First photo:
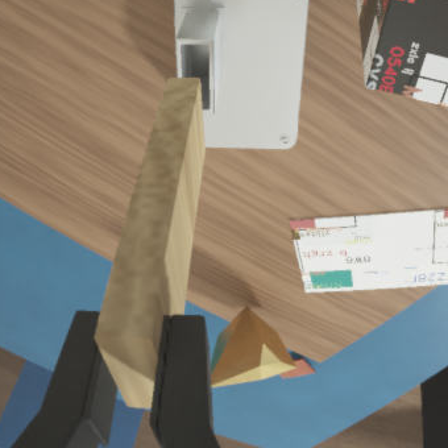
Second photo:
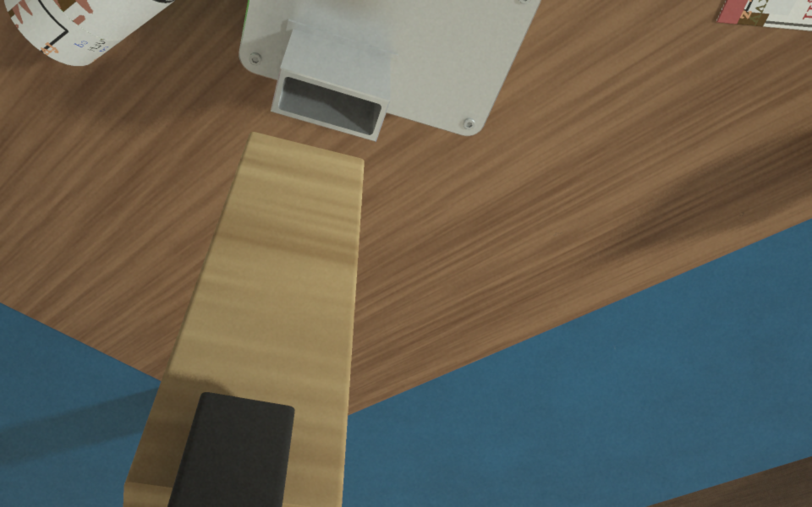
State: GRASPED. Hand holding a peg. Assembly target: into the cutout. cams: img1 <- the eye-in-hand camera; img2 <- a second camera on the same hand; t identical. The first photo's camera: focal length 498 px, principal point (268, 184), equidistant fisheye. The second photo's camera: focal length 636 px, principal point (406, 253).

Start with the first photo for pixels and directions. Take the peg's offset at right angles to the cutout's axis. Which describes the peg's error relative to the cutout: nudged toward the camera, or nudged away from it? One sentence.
It's nudged toward the camera.

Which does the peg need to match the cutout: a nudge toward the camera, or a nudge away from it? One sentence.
It needs a nudge away from the camera.

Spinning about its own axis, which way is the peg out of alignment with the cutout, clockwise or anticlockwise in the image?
It's out anticlockwise.

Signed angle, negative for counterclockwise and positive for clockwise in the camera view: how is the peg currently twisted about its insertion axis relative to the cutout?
-2°
